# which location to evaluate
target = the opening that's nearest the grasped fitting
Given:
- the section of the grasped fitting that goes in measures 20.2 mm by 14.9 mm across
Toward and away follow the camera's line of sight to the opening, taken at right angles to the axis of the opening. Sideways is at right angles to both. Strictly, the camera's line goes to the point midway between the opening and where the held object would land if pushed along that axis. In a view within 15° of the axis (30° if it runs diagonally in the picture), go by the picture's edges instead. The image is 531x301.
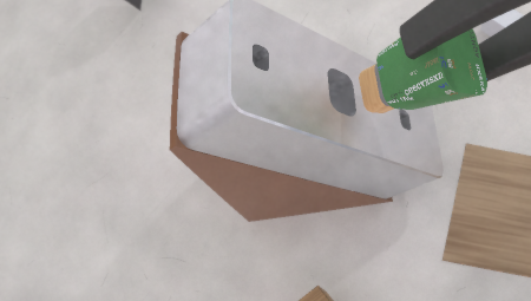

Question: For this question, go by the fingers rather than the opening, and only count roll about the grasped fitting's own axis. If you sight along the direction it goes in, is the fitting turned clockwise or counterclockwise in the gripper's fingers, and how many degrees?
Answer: Counterclockwise, 13 degrees

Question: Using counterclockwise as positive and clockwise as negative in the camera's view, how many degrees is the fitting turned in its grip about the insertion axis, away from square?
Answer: +13°

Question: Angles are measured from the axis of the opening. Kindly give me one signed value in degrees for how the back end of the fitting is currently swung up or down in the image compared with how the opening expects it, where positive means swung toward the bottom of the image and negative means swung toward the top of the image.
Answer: +2°

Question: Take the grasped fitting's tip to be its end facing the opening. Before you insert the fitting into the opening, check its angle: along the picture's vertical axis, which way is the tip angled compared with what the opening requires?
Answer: Up

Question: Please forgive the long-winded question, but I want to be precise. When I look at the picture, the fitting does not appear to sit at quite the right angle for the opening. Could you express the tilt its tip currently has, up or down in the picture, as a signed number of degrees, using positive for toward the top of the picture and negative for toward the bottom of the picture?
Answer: +2°

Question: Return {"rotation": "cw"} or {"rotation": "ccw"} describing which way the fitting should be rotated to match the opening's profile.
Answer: {"rotation": "cw"}

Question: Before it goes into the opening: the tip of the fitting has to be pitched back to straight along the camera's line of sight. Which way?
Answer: Toward the lens

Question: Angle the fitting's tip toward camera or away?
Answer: toward

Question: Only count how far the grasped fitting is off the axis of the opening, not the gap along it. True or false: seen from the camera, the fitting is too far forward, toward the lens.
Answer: False

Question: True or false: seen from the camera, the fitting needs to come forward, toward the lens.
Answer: True

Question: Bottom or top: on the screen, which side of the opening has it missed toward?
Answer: bottom
